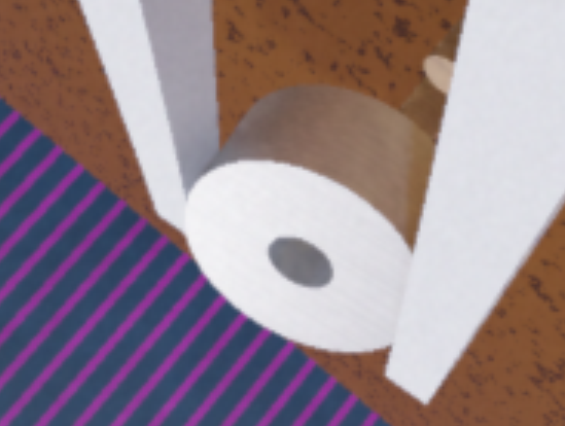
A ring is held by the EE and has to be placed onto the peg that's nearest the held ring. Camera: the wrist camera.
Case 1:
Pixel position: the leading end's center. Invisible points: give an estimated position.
[346, 183]
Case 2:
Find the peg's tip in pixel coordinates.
[447, 77]
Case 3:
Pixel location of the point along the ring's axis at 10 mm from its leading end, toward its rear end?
[315, 236]
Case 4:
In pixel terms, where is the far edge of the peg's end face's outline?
[438, 88]
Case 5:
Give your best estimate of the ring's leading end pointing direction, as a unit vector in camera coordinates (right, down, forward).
[0.42, -0.69, 0.59]
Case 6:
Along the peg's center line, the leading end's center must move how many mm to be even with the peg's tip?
17.3 mm
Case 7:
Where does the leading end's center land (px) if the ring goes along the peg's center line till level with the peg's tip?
[425, 87]
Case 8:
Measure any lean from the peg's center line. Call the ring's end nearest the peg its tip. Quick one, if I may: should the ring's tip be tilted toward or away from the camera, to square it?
Toward
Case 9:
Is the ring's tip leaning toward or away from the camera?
It's leaning away from the camera.
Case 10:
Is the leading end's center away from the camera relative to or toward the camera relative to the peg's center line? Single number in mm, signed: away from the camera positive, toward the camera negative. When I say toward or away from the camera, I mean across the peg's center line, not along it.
+5.5
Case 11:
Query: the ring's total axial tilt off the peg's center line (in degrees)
20°
